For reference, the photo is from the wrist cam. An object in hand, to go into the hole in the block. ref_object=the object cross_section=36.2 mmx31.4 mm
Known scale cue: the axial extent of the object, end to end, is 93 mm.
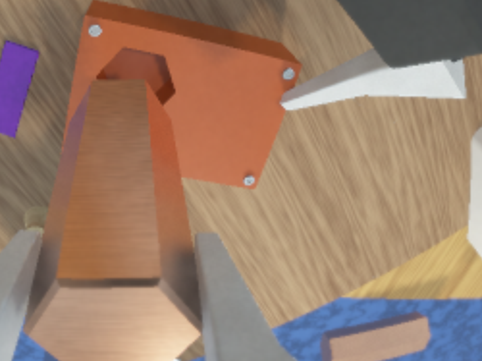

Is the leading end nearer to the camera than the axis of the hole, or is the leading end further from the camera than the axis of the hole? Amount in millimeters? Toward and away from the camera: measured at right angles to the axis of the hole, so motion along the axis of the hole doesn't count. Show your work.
Leading end at (120, 119), hole at (136, 84)
Gap along the axis ≈ 42.4 mm
Pushed straight in, it lands at (124, 76)
Its miss has a component of 6.8 px nearer to the camera
Scale that way ≈ 2.11 px/mm
Offset = 6.8 / 2.11 = 3.2 mm
Answer: 3.2 mm nearer

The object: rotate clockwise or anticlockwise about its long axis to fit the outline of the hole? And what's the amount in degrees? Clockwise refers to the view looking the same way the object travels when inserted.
13° clockwise

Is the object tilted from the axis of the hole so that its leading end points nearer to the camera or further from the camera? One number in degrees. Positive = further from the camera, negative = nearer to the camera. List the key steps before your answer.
If it were straight, the object would be seen about 26° from end-on
It's seen about 27° from end-on
Its back end leans 27 - 26 = 1° further from the camera, so its leading end points nearer to the camera
Answer: -1

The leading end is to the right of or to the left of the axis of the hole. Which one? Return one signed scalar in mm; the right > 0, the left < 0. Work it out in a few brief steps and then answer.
Leading end at (120, 119), hole at (136, 84)
Gap along the axis ≈ 42.4 mm
Pushed straight in, it lands at (124, 76)
Its miss has a component of 12.0 px to the left
Scale that way ≈ 2.26 px/mm
Offset = 12.0 / 2.26 = 5.3 mm
Answer: -5.3

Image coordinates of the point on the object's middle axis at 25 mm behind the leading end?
(118, 155)

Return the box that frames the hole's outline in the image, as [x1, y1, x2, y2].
[97, 47, 174, 118]

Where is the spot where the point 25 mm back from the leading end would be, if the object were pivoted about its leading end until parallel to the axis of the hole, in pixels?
(116, 155)
